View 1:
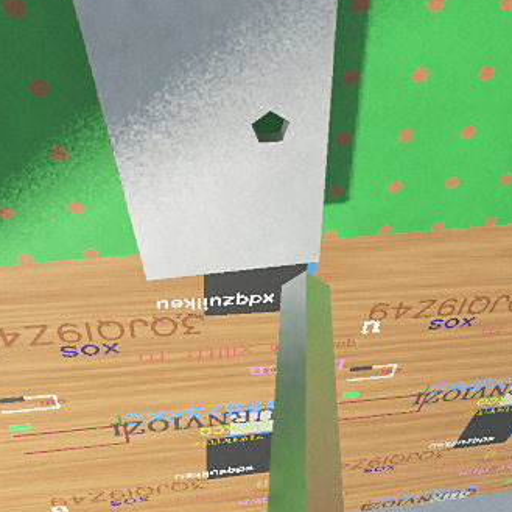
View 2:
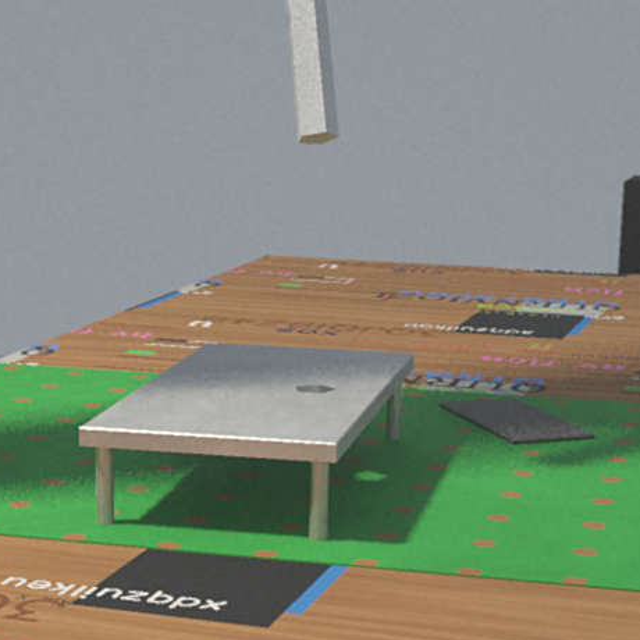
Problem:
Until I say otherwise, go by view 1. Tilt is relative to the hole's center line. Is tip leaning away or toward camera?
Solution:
away
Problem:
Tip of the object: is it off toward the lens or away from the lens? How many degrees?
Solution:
Away from the lens, 20°
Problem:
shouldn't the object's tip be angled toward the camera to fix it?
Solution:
yes
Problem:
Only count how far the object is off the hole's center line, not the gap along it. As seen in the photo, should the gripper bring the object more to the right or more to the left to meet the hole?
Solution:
It should bring it more to the right.
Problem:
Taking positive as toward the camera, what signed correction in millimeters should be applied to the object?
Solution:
-3.8 mm
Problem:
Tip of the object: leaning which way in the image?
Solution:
Right
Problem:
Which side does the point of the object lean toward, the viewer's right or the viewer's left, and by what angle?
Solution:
The viewer's right, 7°
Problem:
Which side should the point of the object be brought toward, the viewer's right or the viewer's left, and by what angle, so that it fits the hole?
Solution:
The viewer's left, 7°
